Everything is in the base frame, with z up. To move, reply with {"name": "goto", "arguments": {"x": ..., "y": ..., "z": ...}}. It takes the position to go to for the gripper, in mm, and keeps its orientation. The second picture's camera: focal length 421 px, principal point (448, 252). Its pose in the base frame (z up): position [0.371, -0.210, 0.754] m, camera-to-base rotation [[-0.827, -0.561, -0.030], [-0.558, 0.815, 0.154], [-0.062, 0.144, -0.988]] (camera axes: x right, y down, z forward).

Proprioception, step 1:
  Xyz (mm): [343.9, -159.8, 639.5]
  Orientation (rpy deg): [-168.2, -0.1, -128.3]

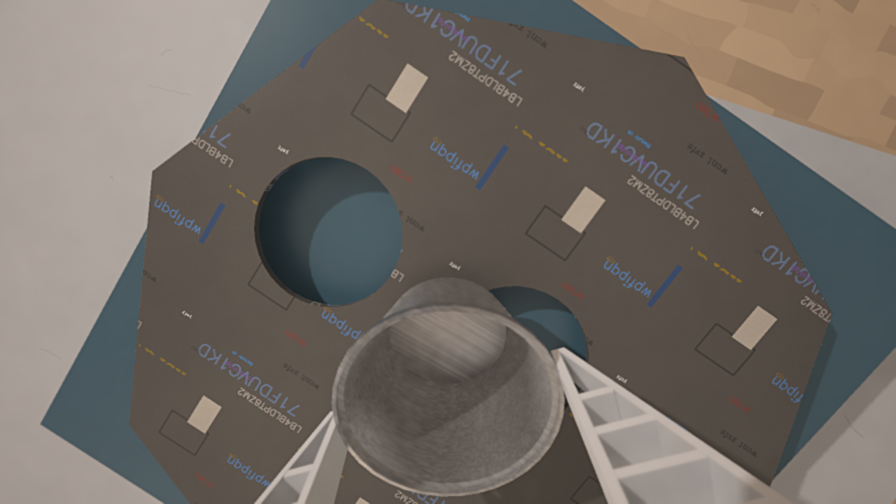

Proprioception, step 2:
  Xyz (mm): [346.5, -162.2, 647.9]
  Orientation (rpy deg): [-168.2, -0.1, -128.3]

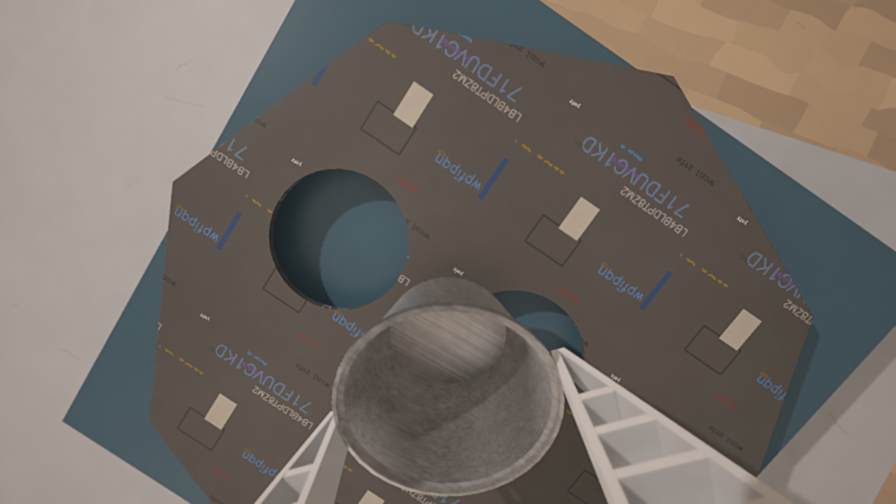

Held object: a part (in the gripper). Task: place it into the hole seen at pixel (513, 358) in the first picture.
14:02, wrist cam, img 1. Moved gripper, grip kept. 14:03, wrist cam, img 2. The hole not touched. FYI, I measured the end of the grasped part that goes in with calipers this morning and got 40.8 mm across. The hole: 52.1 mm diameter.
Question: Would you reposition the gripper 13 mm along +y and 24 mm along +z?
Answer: {"name": "goto", "arguments": {"x": 346.5, "y": -149.2, "z": 671.9}}
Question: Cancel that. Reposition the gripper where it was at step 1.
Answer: {"name": "goto", "arguments": {"x": 343.9, "y": -159.8, "z": 639.5}}
